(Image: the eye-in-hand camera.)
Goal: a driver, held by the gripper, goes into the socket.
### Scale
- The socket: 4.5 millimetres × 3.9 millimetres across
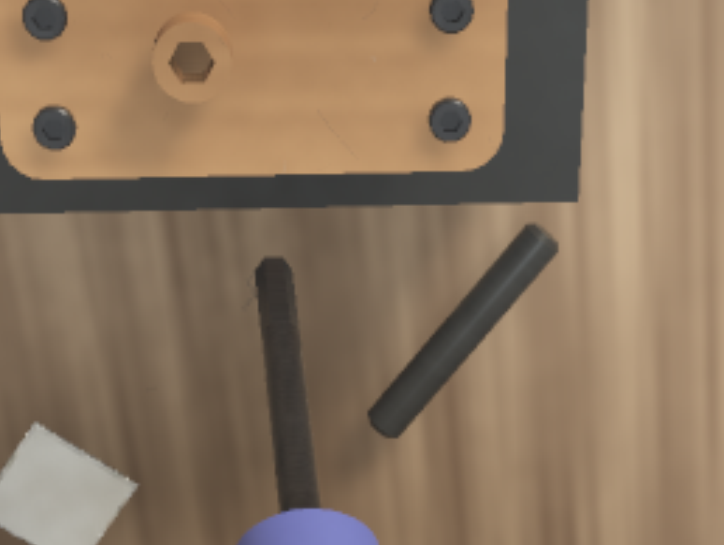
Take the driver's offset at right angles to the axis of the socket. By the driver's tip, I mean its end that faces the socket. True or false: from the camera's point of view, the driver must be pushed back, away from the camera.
False
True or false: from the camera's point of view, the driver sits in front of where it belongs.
False
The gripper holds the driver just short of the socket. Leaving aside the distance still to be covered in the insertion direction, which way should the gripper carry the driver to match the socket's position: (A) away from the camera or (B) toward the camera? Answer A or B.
B
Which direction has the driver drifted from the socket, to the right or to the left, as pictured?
It has drifted to the right.
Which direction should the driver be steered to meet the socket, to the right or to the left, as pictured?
It should be steered to the left.
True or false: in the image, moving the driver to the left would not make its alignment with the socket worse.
True
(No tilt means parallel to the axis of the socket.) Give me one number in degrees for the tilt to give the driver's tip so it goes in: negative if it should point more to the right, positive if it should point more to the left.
-4°
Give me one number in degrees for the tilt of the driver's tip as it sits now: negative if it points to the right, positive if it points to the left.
+4°
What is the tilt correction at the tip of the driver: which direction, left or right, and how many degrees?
Right, 4°
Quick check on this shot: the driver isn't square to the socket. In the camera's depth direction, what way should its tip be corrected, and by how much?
Away from the camera, 21°
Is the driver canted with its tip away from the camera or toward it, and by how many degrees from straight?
Tip toward the camera, 21°
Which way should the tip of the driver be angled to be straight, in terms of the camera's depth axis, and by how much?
Away from the camera, 21°
